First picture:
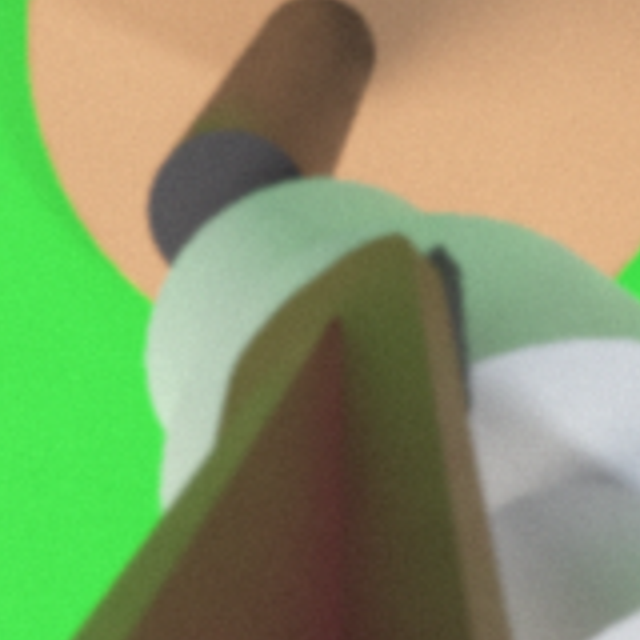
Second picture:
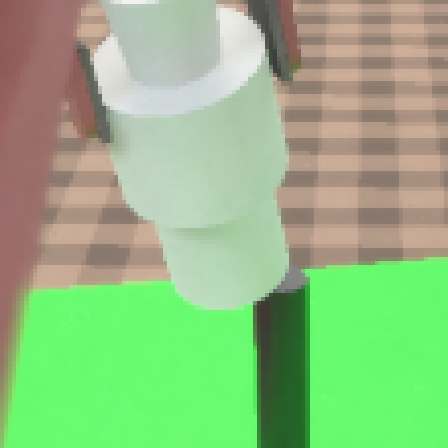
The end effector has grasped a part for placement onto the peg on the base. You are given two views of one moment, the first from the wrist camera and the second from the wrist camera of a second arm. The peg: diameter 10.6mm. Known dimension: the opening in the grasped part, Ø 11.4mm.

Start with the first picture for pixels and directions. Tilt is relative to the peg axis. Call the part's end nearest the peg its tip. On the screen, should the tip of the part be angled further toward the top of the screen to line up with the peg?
No

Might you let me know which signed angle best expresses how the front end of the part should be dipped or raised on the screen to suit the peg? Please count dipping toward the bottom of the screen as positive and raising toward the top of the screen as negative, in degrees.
+2.9°

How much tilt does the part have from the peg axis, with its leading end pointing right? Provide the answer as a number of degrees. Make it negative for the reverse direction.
-18.3

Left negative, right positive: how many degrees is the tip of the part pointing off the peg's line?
-18.3°

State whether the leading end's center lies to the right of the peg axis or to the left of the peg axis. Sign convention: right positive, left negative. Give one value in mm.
5.7

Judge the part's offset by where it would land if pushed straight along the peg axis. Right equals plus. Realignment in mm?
-5.7 mm

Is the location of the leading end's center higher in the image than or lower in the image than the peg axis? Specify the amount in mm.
7.6 mm lower

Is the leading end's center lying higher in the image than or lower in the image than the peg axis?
Lower
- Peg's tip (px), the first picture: (229, 213)
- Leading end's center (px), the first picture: (315, 347)
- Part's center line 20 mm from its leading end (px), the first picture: (402, 448)
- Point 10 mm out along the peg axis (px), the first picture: (211, 246)
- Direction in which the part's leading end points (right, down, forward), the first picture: [-0.26, -0.35, 0.90]
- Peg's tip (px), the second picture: (280, 278)
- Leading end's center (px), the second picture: (230, 267)
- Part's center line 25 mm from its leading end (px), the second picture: (203, 164)
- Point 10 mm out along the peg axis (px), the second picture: (279, 230)
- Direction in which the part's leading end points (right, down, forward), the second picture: [0.18, 0.71, 0.68]
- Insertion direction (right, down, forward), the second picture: [0.03, 0.89, 0.46]
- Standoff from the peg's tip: 4.2 mm
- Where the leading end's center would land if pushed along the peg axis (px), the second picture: (231, 287)
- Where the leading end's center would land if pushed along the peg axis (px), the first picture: (320, 331)
